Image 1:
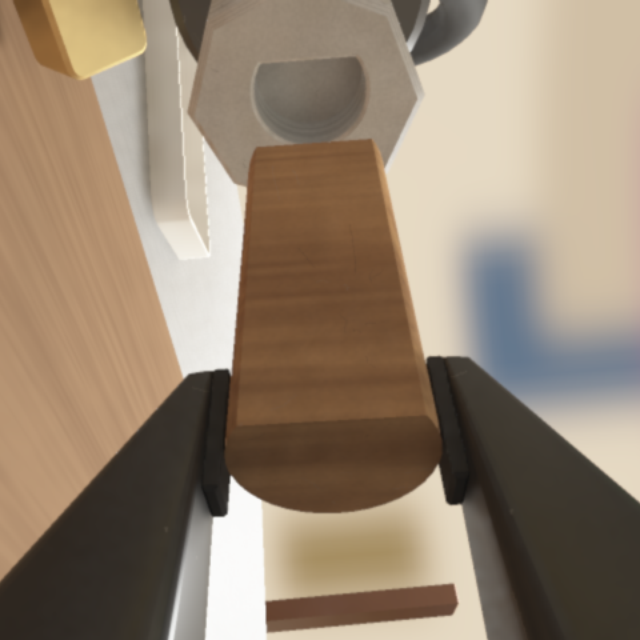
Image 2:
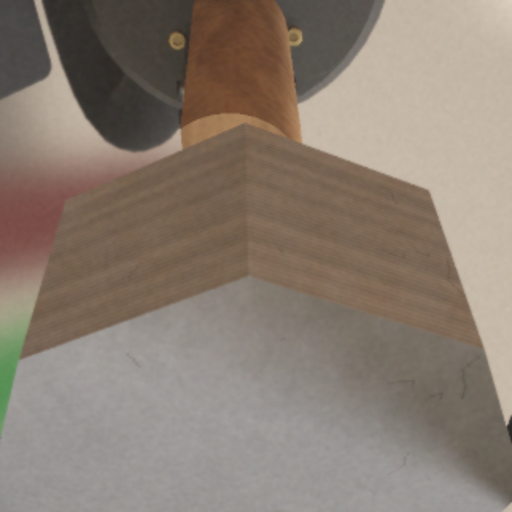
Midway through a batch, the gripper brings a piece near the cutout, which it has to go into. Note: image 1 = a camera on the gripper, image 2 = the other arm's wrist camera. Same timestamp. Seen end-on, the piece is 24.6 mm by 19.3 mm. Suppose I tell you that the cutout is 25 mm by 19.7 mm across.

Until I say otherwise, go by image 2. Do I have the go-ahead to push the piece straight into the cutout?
Yes. It's lined up and straight, so push it straight in.
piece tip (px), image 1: (316, 178)
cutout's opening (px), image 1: (310, 94)
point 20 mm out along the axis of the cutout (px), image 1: (313, 138)
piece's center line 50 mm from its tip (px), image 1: (329, 388)
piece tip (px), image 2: (229, 188)
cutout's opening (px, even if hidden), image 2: (227, 331)
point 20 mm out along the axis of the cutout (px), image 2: (228, 241)
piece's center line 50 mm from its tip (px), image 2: (230, 61)
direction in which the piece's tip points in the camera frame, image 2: [0.00, 0.72, -0.69]
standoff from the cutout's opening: 34.9 mm
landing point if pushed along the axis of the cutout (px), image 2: (228, 332)
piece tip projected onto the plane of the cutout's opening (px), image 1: (310, 95)
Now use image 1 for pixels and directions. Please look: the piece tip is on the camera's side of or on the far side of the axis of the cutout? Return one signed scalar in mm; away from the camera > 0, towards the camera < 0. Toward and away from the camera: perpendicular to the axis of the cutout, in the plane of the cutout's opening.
0.1
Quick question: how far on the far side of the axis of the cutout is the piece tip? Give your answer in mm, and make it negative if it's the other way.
0.1
